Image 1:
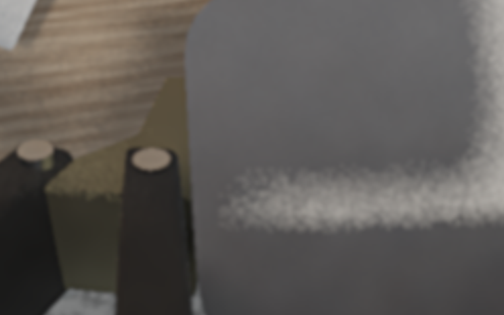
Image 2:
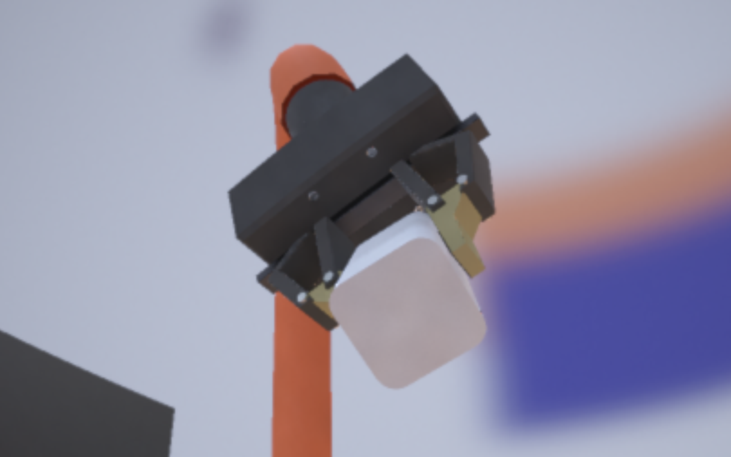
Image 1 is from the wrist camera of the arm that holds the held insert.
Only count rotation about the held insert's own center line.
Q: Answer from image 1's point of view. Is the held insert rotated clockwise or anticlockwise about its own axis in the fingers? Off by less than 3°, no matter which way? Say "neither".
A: Anticlockwise
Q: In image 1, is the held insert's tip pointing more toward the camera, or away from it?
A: Away
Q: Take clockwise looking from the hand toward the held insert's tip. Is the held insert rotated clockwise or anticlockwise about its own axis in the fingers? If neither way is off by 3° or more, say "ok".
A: Anticlockwise
